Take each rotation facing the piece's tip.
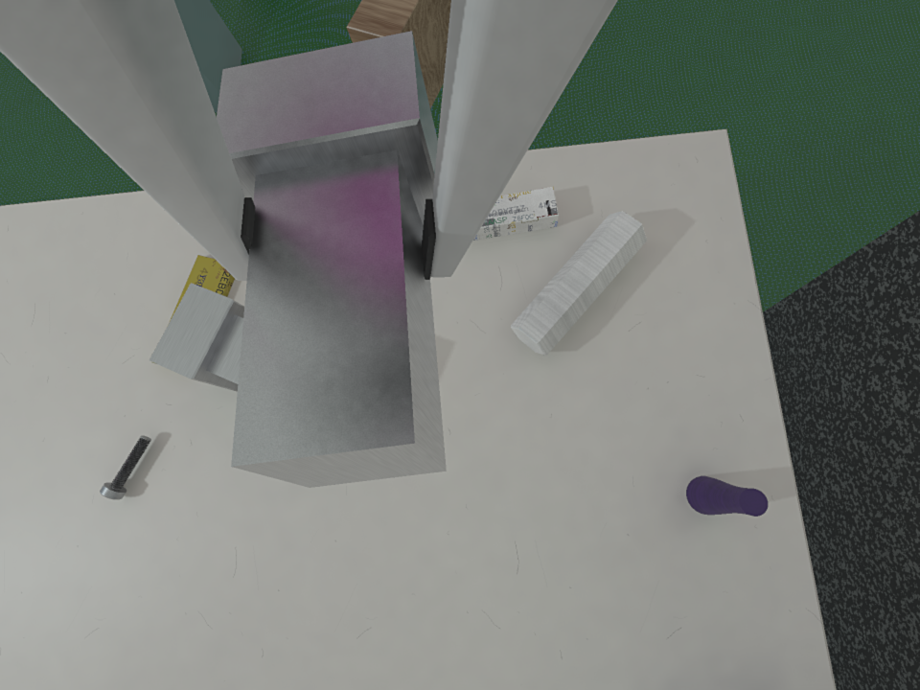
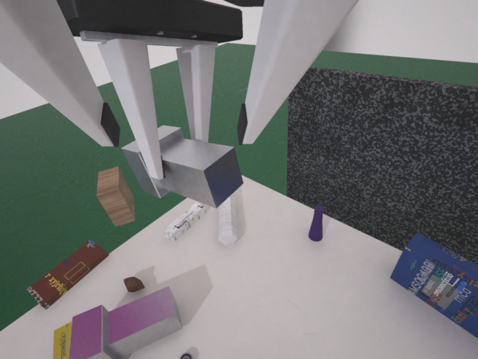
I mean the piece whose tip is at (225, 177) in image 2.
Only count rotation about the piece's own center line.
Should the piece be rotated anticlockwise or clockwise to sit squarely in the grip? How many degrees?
15° clockwise
